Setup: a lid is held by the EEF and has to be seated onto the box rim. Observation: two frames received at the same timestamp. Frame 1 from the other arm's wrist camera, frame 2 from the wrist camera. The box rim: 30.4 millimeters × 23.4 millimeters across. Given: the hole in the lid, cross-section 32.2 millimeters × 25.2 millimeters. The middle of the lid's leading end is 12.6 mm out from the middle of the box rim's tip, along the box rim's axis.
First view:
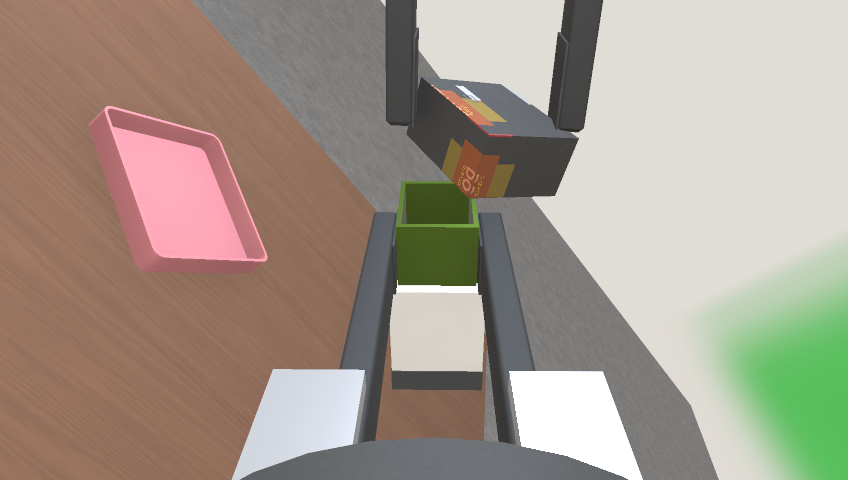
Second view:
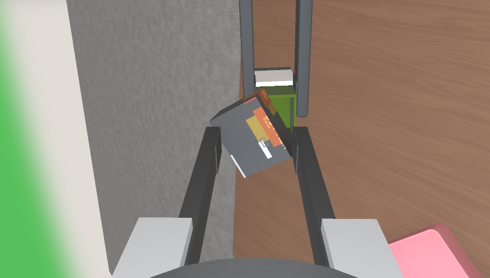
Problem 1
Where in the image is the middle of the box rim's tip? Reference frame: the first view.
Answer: [437, 202]

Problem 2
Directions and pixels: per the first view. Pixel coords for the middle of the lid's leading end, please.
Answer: [478, 165]

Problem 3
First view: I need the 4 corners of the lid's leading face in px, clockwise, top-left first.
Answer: [405, 135], [486, 137], [554, 196], [468, 199]

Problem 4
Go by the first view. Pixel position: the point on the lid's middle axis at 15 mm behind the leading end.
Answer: [494, 117]

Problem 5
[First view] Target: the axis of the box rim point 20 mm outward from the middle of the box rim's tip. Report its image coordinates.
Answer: [437, 140]

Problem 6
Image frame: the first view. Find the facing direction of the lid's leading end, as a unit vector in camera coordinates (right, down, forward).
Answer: [-0.25, 0.82, 0.51]

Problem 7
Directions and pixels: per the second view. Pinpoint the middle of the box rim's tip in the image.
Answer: [276, 119]

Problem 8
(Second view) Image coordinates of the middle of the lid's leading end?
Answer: [257, 127]

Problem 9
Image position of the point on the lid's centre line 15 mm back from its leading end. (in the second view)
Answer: [251, 137]

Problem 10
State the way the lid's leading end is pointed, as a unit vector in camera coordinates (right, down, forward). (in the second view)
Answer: [0.26, -0.39, 0.88]

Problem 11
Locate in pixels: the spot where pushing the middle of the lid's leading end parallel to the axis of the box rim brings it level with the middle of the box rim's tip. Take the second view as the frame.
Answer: [256, 119]

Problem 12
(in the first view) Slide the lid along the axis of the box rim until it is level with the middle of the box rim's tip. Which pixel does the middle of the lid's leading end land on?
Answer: [476, 203]

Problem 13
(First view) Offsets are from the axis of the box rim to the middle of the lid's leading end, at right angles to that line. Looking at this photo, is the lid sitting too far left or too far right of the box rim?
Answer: It's sitting too far right.

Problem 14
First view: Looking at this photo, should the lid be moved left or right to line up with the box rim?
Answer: It should be moved left.

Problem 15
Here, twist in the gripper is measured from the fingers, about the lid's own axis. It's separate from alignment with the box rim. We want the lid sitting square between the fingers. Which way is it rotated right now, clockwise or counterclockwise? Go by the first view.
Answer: Right now it's rotated counterclockwise, by 31°.

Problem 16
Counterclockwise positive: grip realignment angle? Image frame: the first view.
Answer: -31°

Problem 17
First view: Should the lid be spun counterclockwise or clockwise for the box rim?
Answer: Clockwise

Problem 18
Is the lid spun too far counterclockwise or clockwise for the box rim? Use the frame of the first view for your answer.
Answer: Counterclockwise

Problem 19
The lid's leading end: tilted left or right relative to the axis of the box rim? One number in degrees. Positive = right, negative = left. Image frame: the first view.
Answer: -15

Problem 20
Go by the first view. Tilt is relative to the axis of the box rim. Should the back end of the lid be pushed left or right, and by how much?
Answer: Left, 15°

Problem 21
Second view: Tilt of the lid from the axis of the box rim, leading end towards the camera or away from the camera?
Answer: Away

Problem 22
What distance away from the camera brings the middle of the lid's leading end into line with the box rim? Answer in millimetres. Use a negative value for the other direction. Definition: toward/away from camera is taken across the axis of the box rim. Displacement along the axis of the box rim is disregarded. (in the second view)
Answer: 2.2

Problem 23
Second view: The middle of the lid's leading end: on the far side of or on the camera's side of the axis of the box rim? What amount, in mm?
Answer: Camera's side, 2.2 mm

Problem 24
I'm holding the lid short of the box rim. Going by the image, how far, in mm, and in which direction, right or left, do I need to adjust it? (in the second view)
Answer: 11.6 mm, right

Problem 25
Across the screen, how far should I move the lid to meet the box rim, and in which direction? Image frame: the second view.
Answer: 11.6 mm to the right
